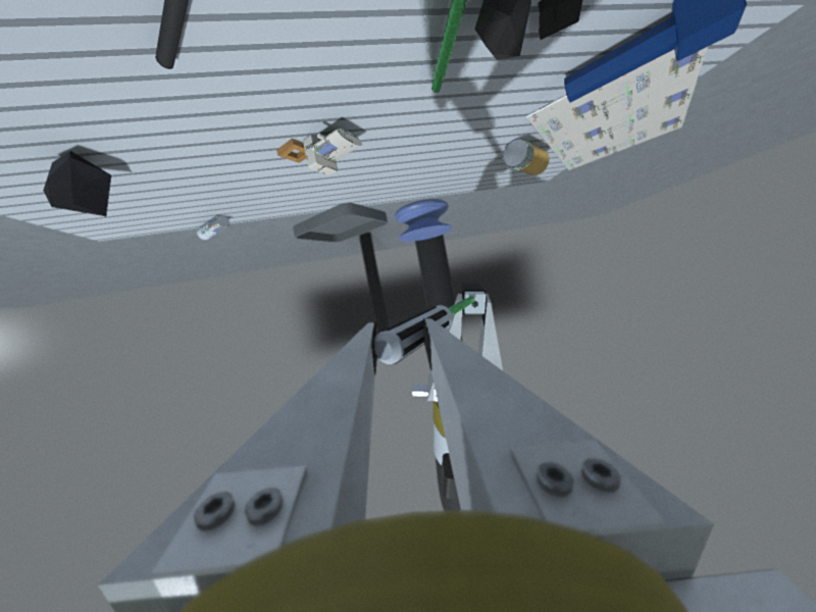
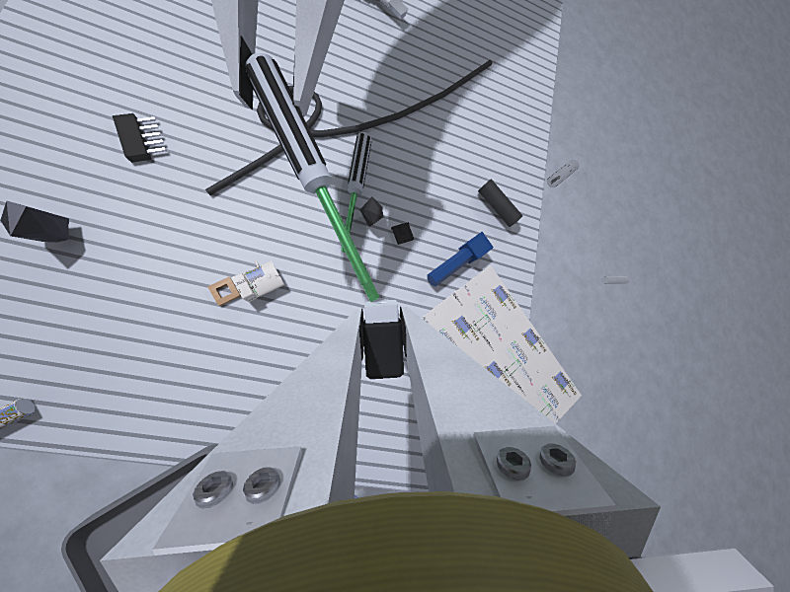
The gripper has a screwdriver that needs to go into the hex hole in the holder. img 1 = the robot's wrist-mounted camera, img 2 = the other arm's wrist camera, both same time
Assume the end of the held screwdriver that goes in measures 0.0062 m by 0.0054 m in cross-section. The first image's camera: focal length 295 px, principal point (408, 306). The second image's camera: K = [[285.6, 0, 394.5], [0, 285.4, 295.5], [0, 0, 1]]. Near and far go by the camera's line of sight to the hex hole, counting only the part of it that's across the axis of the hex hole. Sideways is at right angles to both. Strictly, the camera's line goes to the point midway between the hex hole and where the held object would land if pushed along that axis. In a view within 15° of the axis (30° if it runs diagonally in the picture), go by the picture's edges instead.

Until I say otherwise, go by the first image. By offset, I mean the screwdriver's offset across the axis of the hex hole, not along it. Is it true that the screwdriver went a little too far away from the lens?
No
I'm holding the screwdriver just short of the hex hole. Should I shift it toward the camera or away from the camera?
I should shift it away from the camera.
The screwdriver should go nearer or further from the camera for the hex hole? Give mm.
Further, 5.2 mm.
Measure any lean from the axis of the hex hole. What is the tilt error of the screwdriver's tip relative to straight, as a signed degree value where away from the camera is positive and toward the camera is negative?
+14.1°
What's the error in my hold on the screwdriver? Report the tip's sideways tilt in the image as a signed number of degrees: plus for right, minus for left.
19.0°
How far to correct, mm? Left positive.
-1.2 mm
